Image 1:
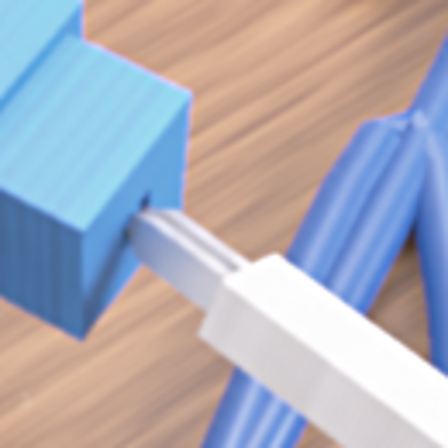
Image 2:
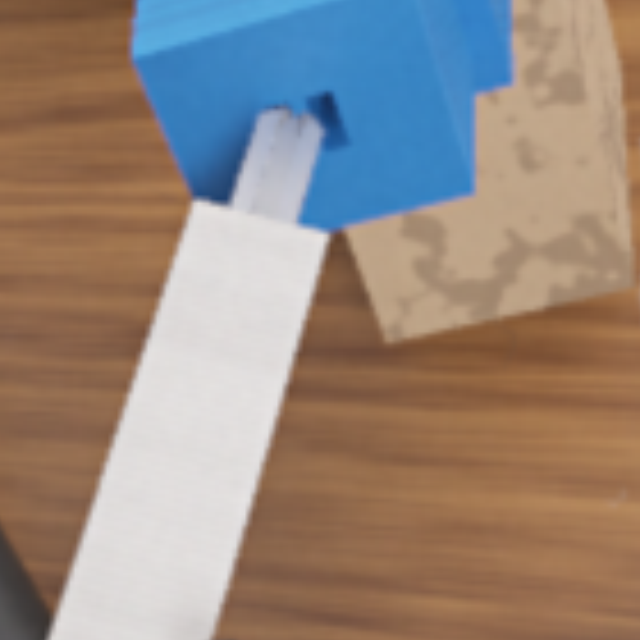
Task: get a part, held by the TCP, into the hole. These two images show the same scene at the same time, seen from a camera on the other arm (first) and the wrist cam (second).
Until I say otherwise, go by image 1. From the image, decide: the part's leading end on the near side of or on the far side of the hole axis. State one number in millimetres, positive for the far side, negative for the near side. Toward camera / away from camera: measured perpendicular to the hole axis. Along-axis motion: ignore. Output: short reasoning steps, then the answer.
Image 1: tip at x=136, y=219, hole at x=135, y=220
Image 2: tip at x=293, y=121, hole at x=306, y=127
Let g be the gap along the axis, d the offset away from image 1's camera, and s the offset downward in image 1
s ≈ -0.1 mm
In image 1 it looks 0.0 mm out along the axis: 0.96 g + 0.29 d = 0.0
In image 2 it looks -0.8 mm across the axis (right is positive): 0.77 d - 0.63 s = -0.8
Solving: g = 0.3 mm, d = -1.1 mm
So: -1.1
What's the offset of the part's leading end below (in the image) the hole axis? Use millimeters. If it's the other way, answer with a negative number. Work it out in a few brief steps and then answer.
Tip at x=136, y=219, hole at x=135, y=220
Gap along the axis ≈ 0.3 mm
Pushed straight in, it lands at x=132, y=217
Its miss has a component of 1.1 px toward the top of the picture
Scale that way ≈ 12.51 px/mm
Offset = 1.1 / 12.51 = 0.1 mm
So: -0.1
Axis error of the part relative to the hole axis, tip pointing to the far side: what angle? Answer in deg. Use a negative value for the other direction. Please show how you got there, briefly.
If it were straight, the part would be seen about 73° from end-on
It's seen about 68° from end-on
Its back end leans 73 - 68 = 5° to the near side, so its tip points to the far side
So: 5
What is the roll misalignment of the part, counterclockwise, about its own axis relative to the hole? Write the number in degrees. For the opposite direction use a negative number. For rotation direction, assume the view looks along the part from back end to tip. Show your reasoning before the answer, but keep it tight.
Across its tip, its midline runs from x=133, y=227 to x=140, y=211
Matched to the hole, that would run from x=136, y=225 to x=136, y=213
So it's rolled about 28° clockwise
So: -28
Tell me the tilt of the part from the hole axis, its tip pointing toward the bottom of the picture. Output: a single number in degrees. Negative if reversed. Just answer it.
-9
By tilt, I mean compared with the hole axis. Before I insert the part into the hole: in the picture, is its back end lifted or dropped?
Dropped
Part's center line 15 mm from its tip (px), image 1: x=281, y=327
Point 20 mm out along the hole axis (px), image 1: x=356, y=334
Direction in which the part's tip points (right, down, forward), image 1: [-0.73, -0.57, 0.38]
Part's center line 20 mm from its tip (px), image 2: x=213, y=378
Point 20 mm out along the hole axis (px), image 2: x=294, y=376
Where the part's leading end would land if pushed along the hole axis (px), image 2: x=293, y=117
